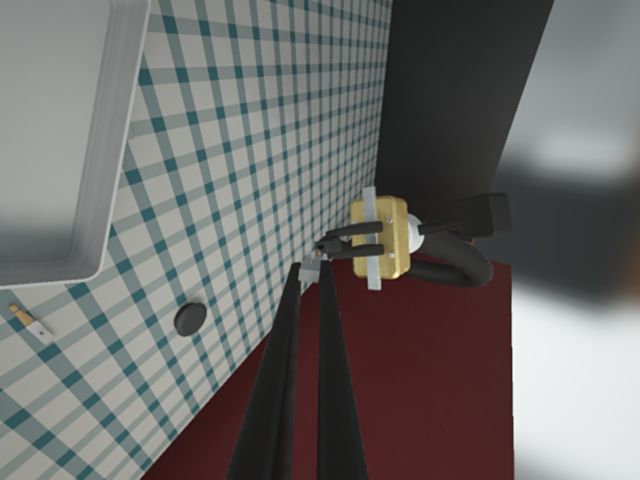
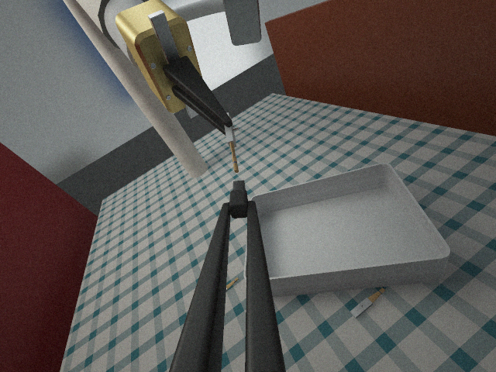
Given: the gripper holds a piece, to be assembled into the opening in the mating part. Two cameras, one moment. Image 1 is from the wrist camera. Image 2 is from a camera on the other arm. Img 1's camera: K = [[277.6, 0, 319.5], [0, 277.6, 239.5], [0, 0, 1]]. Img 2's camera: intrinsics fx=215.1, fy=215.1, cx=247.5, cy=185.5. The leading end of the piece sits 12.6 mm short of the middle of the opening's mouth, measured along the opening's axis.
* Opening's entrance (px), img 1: (320, 246)
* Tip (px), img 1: (316, 251)
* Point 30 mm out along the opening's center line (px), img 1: (299, 250)
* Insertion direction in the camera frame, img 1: [0.41, -0.05, 0.91]
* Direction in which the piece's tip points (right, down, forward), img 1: [0.05, -0.16, 0.99]
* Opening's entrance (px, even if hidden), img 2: (239, 185)
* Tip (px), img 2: (236, 171)
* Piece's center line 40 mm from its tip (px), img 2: (229, 129)
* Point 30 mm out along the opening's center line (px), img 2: (240, 159)
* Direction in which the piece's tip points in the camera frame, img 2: [0.17, 0.88, -0.45]
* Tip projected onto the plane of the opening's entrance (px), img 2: (236, 183)
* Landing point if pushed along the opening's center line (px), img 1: (324, 249)

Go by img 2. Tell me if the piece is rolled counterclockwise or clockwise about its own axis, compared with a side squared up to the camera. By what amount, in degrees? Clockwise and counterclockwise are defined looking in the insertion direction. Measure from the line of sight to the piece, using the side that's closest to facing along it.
Can't tell exactly from this view: probably between 22° clockwise and 25° counterclockwise. A closer look or another angle would help.

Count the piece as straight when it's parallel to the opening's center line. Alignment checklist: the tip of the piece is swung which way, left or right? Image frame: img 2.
right

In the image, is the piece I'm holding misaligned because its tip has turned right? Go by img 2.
Yes

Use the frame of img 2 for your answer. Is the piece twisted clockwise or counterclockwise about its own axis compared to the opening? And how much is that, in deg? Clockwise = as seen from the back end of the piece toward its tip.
Can't tell exactly from this view: somewhere between 22° clockwise and 16° counterclockwise. A closer look or another angle would help.

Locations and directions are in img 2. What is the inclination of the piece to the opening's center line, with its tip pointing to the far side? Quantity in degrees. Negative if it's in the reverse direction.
20

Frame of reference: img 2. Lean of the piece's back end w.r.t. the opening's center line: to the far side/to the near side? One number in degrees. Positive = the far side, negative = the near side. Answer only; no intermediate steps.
-20

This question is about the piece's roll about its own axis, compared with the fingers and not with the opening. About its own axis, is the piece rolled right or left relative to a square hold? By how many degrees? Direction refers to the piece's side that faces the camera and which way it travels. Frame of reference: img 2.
Can't tell exactly from this view: somewhere between 21° left and 16° right. I'd look again from closer, or from another side.

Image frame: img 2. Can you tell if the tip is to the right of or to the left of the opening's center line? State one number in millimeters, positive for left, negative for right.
2.4

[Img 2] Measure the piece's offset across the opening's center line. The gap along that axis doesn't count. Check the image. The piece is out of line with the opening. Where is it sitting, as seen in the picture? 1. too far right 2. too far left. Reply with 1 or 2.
2

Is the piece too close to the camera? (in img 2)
Yes.

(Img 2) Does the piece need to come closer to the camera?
No.

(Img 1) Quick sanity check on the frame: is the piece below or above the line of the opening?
Below
